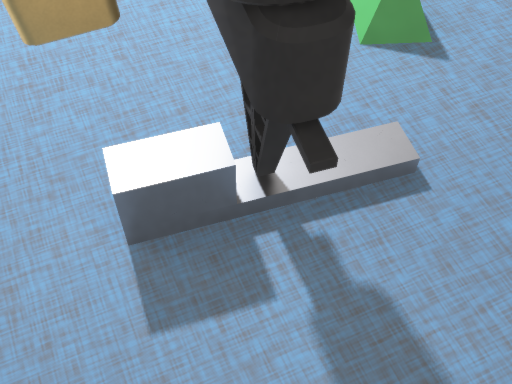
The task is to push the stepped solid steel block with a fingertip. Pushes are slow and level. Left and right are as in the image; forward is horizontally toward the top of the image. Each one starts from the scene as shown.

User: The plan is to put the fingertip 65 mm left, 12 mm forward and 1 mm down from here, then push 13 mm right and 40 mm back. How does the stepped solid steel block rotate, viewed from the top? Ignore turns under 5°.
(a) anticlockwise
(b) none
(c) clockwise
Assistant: a

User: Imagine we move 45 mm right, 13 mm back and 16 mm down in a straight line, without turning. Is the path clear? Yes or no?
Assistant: No

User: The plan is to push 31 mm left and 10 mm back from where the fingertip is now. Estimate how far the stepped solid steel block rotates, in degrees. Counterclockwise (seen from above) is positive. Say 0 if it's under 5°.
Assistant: 0

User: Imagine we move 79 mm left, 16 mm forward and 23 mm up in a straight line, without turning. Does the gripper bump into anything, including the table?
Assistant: Yes

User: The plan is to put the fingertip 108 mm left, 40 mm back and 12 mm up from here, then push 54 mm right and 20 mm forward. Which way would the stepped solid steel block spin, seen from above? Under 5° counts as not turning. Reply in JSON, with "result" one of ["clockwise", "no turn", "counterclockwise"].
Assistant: {"result": "no turn"}
